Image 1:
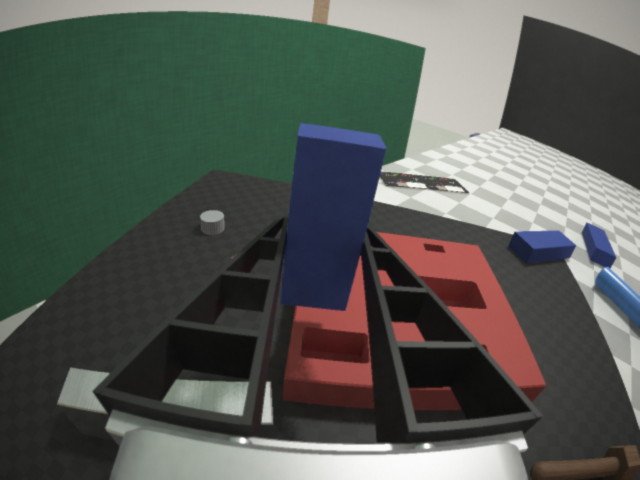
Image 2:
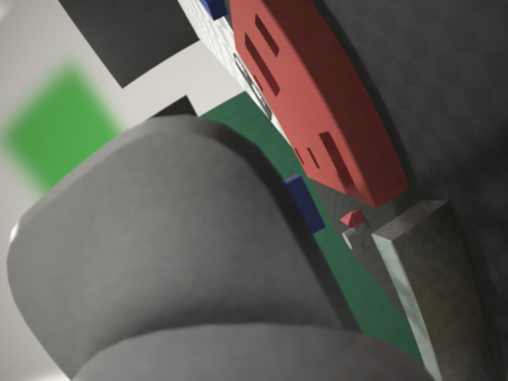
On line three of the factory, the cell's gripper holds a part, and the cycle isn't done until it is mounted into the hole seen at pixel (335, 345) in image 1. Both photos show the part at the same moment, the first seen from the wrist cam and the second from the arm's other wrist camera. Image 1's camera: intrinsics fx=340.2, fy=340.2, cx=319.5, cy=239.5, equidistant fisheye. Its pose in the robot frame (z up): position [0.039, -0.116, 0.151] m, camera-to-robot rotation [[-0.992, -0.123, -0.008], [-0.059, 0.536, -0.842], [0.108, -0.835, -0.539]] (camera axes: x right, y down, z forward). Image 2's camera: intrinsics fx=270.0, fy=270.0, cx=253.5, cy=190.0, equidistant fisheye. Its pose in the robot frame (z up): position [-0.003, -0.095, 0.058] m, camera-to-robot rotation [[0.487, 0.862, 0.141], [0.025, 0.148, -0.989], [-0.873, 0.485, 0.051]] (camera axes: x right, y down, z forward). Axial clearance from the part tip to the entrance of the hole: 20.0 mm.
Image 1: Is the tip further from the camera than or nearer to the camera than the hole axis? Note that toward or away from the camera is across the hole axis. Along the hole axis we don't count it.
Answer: further
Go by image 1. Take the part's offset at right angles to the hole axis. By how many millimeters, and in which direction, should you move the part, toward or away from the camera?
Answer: 12 mm toward the camera
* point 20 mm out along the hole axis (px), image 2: [304, 181]
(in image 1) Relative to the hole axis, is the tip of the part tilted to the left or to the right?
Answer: left
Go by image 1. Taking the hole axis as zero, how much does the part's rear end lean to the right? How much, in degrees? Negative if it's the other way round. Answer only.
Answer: 2
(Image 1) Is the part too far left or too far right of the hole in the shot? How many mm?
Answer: Left, 15 mm
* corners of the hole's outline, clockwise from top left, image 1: [303, 326], [367, 333], [369, 364], [299, 356]
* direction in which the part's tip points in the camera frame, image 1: [-0.14, 0.82, 0.55]
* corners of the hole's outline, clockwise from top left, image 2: [317, 133], [328, 131], [359, 193], [344, 187]
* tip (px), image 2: [310, 200]
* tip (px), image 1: [313, 294]
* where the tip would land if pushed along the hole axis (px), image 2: [340, 182]
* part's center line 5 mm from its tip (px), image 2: [302, 204]
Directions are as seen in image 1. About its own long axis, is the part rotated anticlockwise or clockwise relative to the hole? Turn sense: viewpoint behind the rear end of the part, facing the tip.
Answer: anticlockwise
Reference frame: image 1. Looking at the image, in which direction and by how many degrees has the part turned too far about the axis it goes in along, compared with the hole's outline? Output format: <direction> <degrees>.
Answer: counterclockwise 3
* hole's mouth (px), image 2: [337, 161]
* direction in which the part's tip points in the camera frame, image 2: [0.89, -0.46, -0.03]
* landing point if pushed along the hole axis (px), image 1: [309, 322]
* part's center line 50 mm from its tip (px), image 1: [329, 203]
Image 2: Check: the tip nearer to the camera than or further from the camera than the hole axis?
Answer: further
